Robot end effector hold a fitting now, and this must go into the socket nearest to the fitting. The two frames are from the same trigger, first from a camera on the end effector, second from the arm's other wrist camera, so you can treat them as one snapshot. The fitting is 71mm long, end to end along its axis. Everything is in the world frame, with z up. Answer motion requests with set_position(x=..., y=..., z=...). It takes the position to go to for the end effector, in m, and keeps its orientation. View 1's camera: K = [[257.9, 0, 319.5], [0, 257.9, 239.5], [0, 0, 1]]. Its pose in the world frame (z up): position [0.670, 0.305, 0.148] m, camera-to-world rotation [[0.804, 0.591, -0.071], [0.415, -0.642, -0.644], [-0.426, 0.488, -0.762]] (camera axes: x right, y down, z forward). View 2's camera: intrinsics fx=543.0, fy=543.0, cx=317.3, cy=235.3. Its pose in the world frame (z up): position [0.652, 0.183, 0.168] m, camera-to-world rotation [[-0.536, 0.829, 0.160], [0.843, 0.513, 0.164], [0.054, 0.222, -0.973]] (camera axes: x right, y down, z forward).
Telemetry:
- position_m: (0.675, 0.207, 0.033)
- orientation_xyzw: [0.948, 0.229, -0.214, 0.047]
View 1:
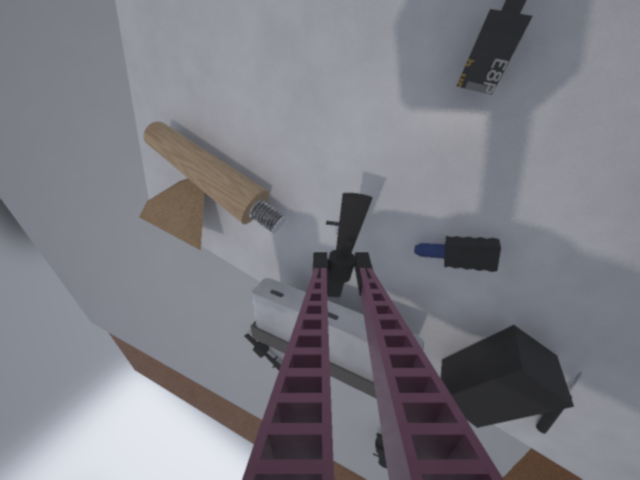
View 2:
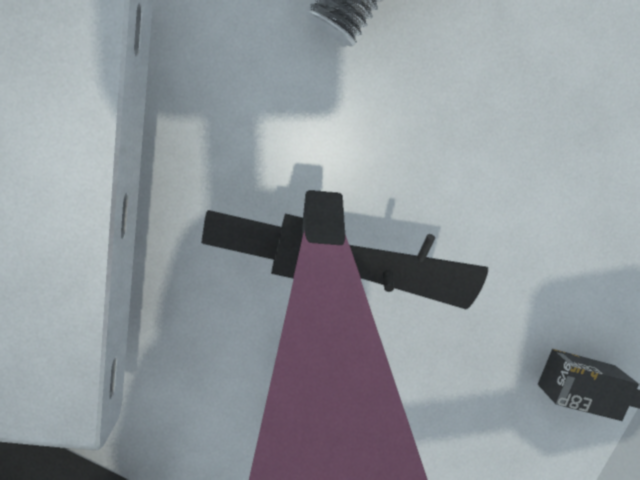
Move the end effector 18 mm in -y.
set_position(x=0.675, y=0.189, z=0.033)
